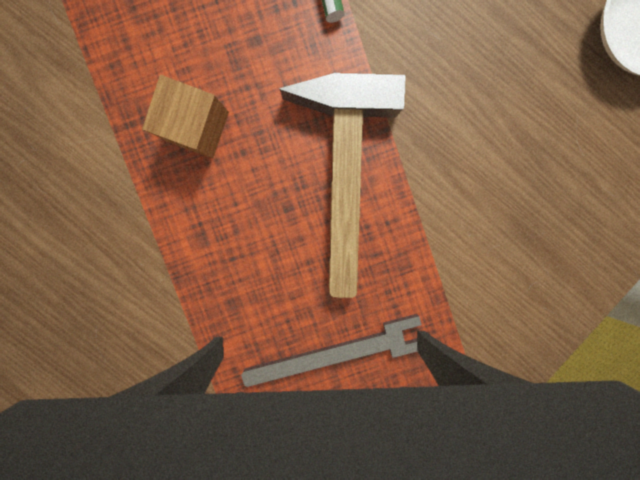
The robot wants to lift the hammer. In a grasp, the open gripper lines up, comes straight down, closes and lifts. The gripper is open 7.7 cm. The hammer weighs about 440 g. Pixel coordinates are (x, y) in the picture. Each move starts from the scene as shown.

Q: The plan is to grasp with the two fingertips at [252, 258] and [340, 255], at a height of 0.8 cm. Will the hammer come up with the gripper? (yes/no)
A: no

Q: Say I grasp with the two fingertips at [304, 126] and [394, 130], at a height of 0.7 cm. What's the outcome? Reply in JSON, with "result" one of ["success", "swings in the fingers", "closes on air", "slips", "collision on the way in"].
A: {"result": "success"}

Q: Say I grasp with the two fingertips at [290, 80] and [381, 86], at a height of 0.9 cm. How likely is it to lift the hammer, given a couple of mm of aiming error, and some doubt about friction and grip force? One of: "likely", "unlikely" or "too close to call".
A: unlikely

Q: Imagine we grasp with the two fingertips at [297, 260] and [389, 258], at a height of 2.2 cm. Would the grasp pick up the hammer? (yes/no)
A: no

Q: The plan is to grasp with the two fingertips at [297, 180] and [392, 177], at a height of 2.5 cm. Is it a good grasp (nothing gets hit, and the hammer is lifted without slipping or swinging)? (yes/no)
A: no

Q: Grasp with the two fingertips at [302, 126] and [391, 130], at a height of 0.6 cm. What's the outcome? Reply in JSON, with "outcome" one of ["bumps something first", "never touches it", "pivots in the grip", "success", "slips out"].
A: {"outcome": "success"}

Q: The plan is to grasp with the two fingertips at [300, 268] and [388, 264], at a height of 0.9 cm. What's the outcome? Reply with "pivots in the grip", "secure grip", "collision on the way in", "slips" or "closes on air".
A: pivots in the grip
